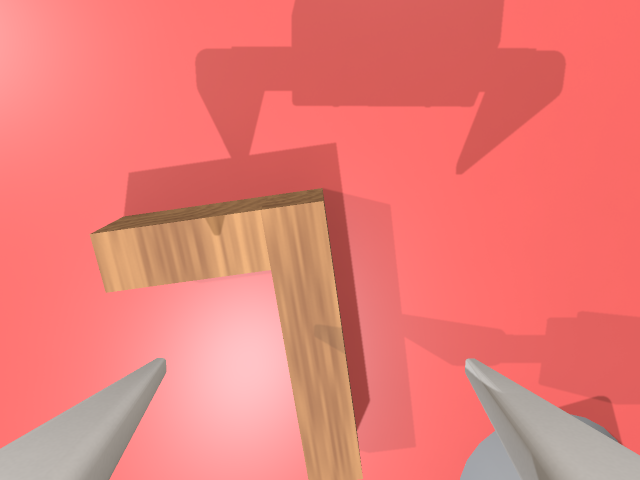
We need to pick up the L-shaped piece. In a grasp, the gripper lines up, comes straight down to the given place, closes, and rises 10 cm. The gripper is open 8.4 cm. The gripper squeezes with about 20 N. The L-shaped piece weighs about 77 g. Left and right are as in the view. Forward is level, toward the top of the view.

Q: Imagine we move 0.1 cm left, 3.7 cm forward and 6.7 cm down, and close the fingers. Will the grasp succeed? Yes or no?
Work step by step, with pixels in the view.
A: Open fingertips: (207, 195) and (418, 196)
Their height above the table: 1.1 cm
Way in: clear.
The fingers overlap it by 2.0 cm from their tips.
They meet a corner or a slope.
That's too steep for friction to hold.
Answer: No
